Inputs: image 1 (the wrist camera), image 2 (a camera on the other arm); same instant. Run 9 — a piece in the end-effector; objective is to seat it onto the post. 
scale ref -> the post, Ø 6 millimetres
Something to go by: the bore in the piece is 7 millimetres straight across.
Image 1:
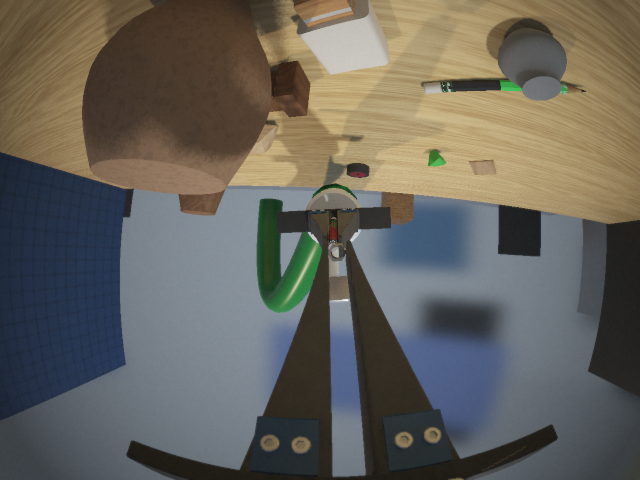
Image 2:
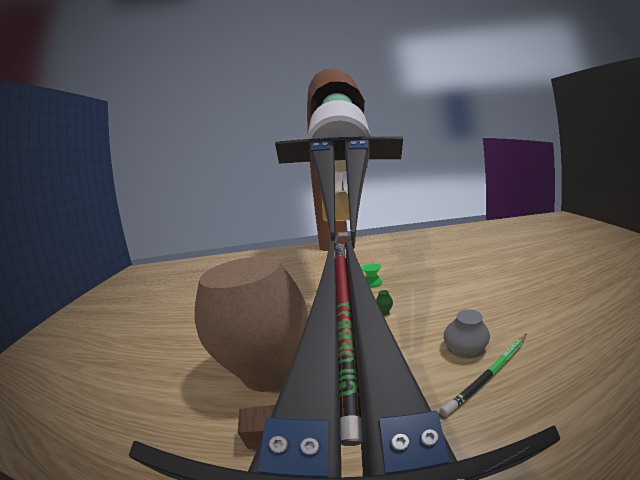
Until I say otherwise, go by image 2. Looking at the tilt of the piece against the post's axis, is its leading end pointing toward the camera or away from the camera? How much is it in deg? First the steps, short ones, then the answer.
Leading end at (343, 242)
10 mm back along its center line: (341, 236)
If it were straight, that would be at (342, 234)
The difference has a component of 1.1 px away from the camera
At about 1.36 px/mm, that's 1.1 / 1.36 = 0.8 mm
Its tail end leans asin(0.8 / 10) = 5° that way, so its leading end points toward the camera
Answer: toward, 5 degrees

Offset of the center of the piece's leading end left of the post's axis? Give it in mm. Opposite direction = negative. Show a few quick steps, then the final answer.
Leading end at (343, 242), post at (339, 248)
Gap along the axis ≈ 3.9 mm
Pushed straight on, it lands at (344, 246)
Its miss has a component of 4.6 px right
Scale that way ≈ 1.67 px/mm
Offset = 4.6 / 1.67 = 2.8 mm
Answer: -2.8

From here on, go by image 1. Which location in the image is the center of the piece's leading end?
(337, 251)

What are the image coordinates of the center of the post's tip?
(332, 247)

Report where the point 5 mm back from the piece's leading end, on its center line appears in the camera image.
(336, 253)

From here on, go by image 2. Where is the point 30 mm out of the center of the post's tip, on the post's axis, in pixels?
(337, 225)

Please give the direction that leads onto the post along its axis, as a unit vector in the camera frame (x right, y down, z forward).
[-0.01, 0.50, -0.86]

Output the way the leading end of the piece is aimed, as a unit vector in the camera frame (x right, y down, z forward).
[0.08, 0.42, -0.90]

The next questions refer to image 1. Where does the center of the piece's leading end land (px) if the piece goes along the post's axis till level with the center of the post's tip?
(337, 249)

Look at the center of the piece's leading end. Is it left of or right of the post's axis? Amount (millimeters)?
right, 2.7 mm
